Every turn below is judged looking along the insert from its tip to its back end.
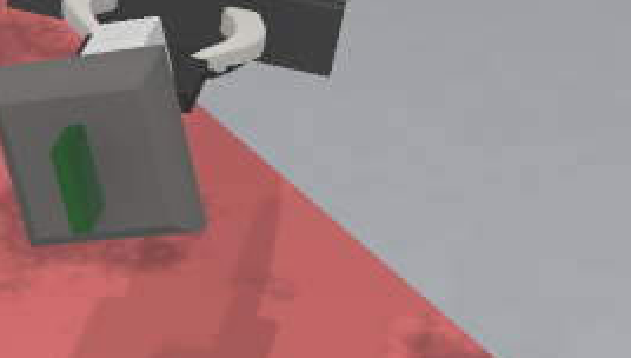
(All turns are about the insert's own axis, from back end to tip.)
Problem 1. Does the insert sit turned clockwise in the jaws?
No
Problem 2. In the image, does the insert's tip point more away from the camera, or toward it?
Toward
